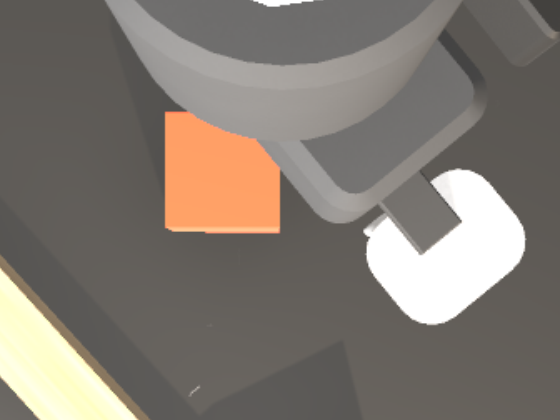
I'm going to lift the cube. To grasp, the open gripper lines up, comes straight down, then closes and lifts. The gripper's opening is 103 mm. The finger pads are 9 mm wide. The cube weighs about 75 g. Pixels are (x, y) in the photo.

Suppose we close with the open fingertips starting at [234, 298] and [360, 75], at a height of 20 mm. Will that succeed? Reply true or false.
false
